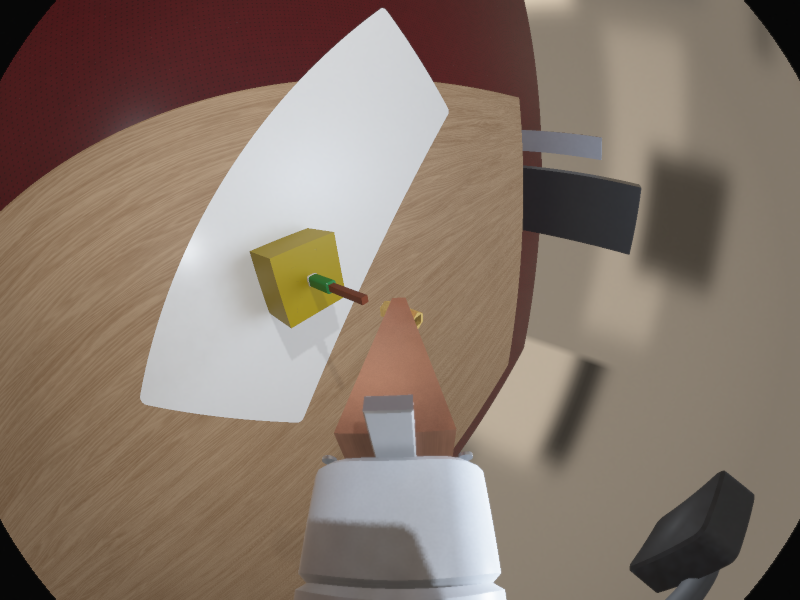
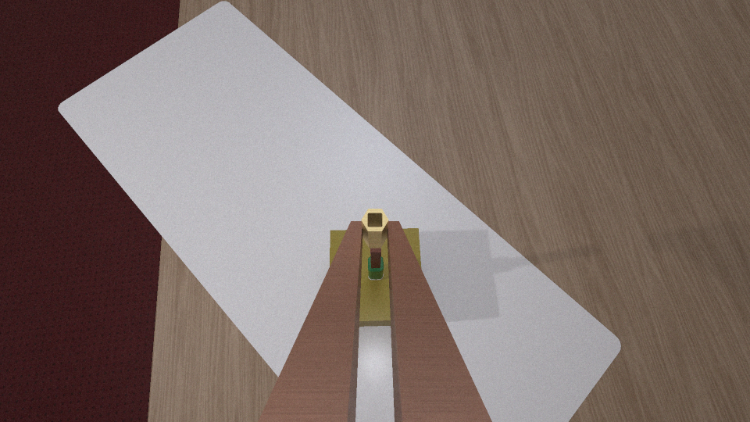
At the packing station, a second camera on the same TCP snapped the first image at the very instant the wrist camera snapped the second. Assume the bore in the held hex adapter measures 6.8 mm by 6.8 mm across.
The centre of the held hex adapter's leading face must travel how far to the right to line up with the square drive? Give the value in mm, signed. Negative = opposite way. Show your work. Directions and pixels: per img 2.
Leading end at x=375, y=238, square drive at x=375, y=247
Gap along the axis ≈ 21.8 mm
Pushed straight on, it lands at x=375, y=249
Its miss has a component of 0.8 px to the left
Scale that way ≈ 1.72 px/mm
Offset = 0.8 / 1.72 = 0.5 mm
So: 0.5
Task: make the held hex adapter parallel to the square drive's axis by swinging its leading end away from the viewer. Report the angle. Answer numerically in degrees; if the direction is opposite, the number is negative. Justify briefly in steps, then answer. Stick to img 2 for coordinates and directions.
If it were straight, the held hex adapter would be seen about 17° from end-on
It's seen about 17° from end-on
Its tail end leans 17 - 17 = 0°
So: 0
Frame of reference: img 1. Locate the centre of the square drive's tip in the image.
x=365, y=300
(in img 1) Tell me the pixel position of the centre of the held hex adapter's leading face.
x=385, y=308
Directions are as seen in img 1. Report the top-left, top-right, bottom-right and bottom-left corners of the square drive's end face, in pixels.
x=361, y=298, x=367, y=294, x=368, y=301, x=362, y=305
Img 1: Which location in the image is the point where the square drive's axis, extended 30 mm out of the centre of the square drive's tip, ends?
x=395, y=311
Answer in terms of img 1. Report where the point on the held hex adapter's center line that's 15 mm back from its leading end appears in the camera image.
x=401, y=314
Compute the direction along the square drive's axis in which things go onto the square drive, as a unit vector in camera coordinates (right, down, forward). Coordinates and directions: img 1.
[-0.77, -0.26, 0.58]
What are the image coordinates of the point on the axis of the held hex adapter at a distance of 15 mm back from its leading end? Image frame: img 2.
x=375, y=228
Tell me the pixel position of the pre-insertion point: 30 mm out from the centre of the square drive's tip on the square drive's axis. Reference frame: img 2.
x=375, y=231
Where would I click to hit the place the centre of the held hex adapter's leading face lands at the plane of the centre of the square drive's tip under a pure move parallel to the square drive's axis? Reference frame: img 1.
x=363, y=300
